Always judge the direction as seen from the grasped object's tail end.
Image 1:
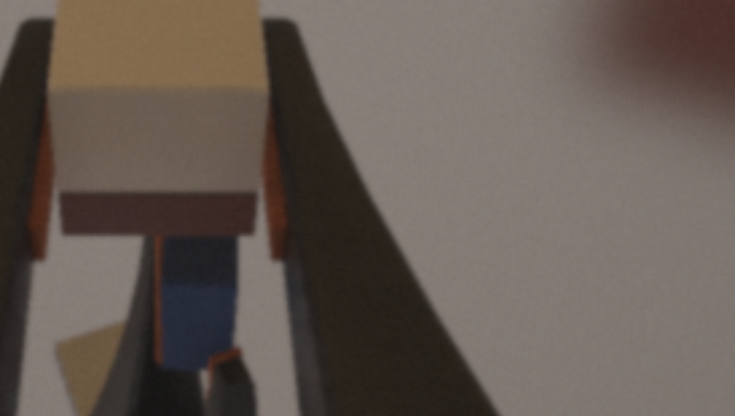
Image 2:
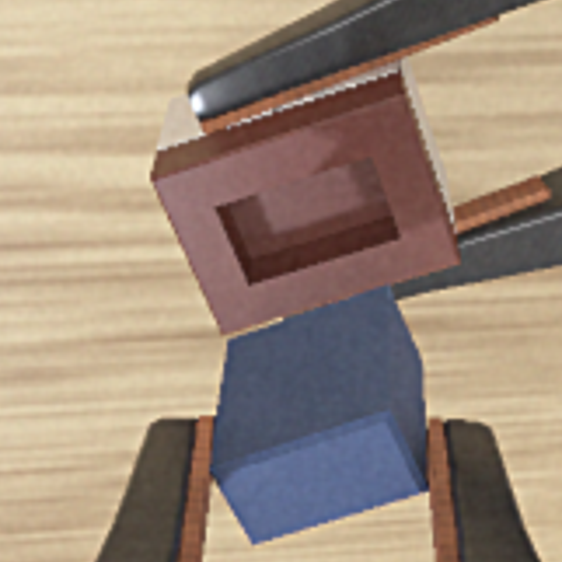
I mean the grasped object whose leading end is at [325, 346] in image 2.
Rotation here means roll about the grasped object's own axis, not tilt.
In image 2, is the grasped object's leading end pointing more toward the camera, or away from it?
Away

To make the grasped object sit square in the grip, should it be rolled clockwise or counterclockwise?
Clockwise

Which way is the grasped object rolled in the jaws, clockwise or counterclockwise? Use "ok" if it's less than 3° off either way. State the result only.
Counterclockwise
